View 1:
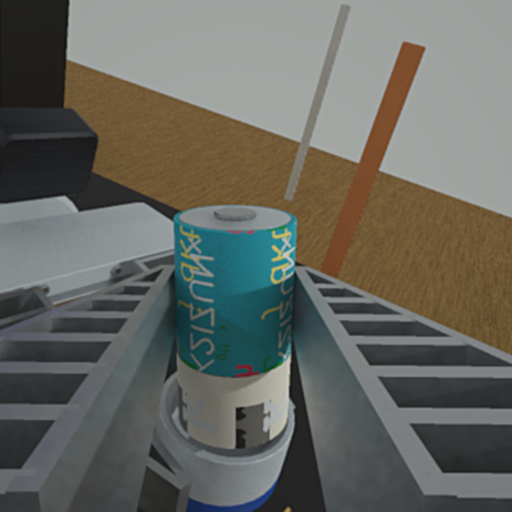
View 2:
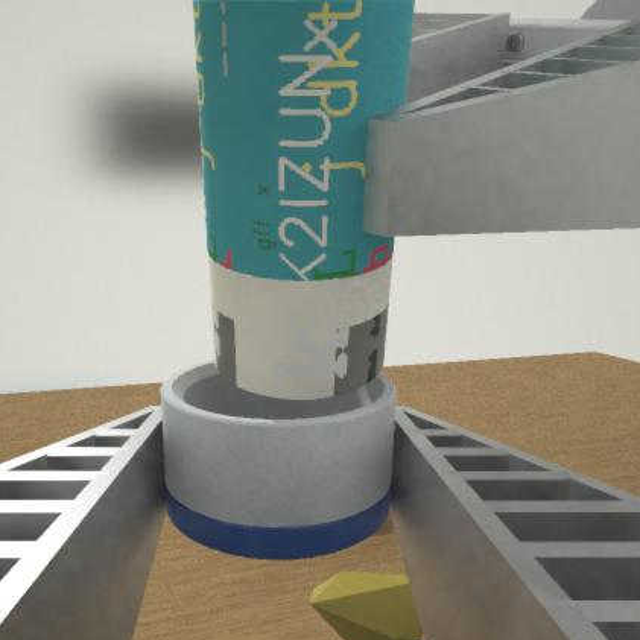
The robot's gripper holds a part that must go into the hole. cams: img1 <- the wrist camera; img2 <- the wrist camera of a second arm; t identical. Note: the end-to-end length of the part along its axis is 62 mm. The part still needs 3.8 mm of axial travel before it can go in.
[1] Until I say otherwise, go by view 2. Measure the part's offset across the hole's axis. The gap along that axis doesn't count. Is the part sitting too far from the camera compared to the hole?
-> Yes
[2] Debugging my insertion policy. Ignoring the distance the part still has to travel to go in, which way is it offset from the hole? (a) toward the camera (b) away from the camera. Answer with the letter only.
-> b
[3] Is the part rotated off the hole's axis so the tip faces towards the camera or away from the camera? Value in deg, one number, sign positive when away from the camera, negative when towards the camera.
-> +14
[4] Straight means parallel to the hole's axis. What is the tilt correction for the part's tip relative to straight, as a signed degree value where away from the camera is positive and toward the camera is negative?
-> -14°
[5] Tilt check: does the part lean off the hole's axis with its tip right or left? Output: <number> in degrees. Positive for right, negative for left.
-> 0
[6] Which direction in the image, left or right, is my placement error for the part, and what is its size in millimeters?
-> Right, 3.9 mm
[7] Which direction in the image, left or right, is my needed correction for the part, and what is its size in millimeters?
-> Left, 3.9 mm
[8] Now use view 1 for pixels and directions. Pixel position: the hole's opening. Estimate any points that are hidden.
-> (227, 405)
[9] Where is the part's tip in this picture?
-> (232, 412)
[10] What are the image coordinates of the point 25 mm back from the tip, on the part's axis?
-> (233, 338)
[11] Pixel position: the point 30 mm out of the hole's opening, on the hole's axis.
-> (245, 329)
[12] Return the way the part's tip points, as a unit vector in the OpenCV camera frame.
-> [-0.01, 0.96, 0.28]
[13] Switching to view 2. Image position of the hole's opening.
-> (278, 382)
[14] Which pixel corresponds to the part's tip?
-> (298, 356)
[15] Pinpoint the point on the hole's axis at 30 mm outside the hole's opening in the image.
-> (278, 220)
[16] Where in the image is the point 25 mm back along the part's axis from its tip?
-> (300, 231)
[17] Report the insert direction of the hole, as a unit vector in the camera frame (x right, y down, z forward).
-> [0.00, 0.96, 0.27]
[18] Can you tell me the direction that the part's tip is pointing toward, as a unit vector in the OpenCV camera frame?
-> [0.00, 0.87, 0.49]
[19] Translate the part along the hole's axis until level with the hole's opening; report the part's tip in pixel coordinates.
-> (298, 374)
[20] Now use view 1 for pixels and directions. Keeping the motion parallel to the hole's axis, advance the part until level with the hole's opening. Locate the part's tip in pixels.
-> (230, 421)
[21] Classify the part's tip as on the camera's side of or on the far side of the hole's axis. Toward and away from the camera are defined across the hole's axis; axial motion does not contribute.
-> Camera's side
